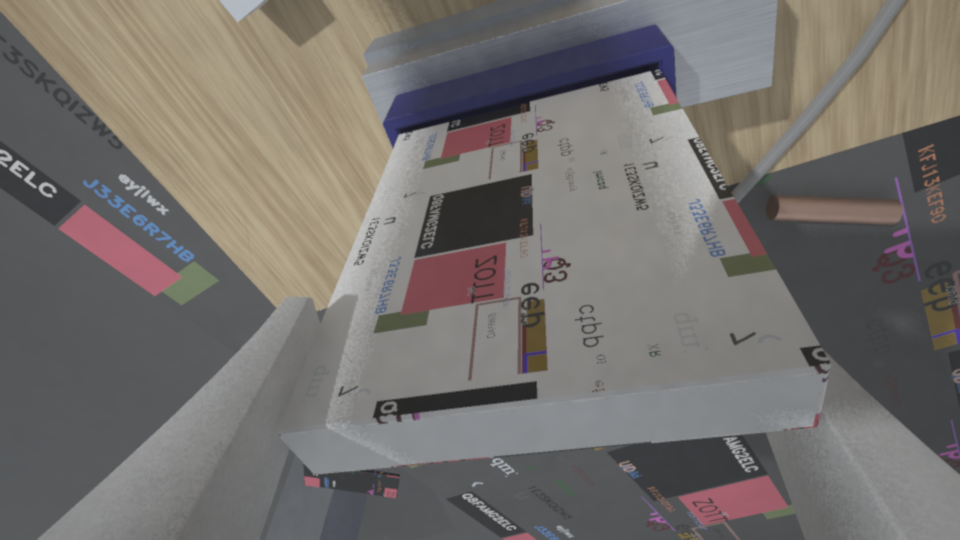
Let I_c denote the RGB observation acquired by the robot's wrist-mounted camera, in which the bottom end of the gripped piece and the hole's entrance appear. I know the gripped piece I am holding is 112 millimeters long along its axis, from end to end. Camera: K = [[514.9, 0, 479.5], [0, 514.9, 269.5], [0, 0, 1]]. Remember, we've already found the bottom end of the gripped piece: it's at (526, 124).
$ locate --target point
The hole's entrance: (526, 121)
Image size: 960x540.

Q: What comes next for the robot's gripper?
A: It's lined up and straight, so push it straight in.
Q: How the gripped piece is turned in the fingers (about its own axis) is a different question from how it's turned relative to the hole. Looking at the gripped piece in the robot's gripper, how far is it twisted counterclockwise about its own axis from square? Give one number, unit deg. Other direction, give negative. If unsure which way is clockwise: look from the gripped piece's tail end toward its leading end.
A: 15
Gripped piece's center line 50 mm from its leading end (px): (527, 210)
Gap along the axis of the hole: 2 mm
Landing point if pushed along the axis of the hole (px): (526, 121)
